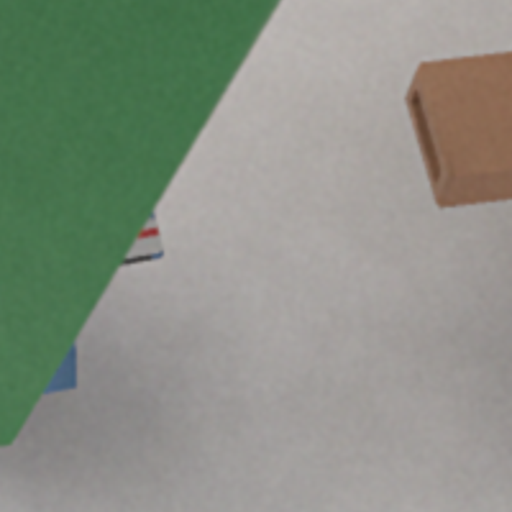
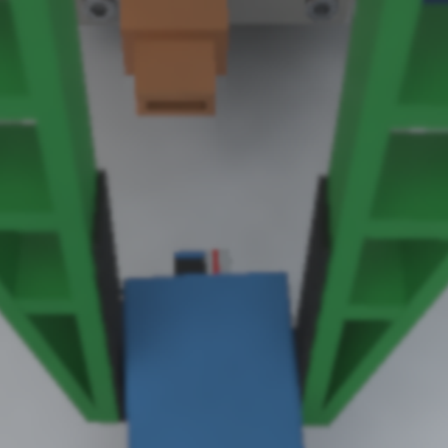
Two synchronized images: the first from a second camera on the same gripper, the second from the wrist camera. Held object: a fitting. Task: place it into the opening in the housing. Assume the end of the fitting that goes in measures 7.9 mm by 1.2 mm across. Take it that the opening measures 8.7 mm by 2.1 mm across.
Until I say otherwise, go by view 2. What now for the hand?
Swing the fitting's tail end 2 deg to the left and 3 deg toward the viewer, pivoting on its tip. Move the fitting 3.4 mm to the left and 2.0 mm toward the viewer. Then push it straight in.
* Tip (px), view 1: (154,215)
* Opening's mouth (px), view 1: (425,135)
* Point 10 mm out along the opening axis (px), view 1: (311,149)
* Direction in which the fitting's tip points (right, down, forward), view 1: [0.98, -0.18, -0.01]
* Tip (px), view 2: (201,252)
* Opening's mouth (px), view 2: (175,105)
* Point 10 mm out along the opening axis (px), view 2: (175,161)
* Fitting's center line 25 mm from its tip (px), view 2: (212,419)
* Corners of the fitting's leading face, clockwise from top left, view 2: (172,251), (229,249), (229,253), (173,256)
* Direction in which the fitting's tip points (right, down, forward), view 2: [-0.06, -0.95, 0.31]
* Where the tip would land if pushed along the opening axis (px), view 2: (198,115)
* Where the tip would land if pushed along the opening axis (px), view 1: (429,182)
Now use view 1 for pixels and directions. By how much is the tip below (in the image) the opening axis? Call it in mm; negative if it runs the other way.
4.0
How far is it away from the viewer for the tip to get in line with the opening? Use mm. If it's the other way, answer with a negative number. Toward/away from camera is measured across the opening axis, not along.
0.0
